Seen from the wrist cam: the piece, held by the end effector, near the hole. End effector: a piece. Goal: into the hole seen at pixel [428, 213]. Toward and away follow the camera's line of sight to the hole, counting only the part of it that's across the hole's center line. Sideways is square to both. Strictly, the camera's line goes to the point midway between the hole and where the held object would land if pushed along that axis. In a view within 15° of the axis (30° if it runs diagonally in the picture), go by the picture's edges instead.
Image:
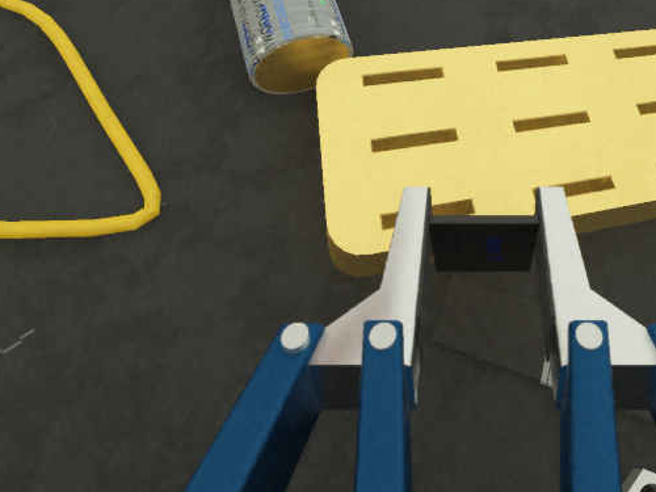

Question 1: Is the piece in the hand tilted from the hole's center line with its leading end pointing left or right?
right
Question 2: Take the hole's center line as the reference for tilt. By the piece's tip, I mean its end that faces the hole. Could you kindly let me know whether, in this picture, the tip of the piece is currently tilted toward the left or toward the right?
The tip is tilted toward the right.
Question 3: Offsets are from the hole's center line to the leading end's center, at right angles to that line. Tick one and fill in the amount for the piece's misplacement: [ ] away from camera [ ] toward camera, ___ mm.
Toward camera, 5.8 mm
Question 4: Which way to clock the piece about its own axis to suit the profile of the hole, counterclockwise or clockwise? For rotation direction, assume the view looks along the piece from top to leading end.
counterclockwise
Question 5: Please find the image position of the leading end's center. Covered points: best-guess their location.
(482, 267)
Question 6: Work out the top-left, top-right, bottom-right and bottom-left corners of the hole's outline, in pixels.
(381, 215), (472, 199), (475, 212), (382, 228)
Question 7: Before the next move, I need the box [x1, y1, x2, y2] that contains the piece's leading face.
[436, 263, 529, 271]
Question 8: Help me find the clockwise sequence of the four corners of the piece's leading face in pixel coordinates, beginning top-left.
(436, 263), (528, 263), (529, 271), (436, 271)
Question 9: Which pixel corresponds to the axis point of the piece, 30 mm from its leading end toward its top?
(483, 222)
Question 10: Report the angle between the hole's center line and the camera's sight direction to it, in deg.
19 degrees
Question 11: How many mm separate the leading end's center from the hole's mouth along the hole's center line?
2.3 mm
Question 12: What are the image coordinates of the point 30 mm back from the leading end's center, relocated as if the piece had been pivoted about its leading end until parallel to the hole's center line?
(508, 231)
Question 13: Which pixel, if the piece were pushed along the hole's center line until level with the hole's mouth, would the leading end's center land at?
(481, 269)
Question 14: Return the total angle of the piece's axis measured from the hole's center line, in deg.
11 degrees
